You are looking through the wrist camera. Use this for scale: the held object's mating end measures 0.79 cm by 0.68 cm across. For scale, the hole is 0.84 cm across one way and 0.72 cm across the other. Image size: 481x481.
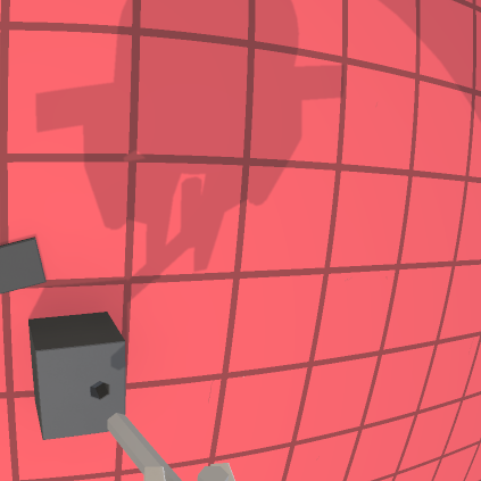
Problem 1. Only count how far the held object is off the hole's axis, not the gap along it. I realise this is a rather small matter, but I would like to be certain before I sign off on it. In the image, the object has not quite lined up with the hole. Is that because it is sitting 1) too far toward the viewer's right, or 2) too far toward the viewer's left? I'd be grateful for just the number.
1
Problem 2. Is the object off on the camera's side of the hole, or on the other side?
the camera's side
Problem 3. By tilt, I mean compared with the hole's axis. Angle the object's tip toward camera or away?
away
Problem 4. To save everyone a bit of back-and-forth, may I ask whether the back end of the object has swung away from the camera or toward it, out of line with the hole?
Away
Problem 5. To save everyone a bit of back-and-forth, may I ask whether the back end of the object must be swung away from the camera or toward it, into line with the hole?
Toward
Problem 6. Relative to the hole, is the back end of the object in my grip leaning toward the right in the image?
Yes
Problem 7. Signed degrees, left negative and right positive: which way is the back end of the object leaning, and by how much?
+10.2°
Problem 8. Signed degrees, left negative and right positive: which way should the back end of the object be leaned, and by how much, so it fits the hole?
-10.2°
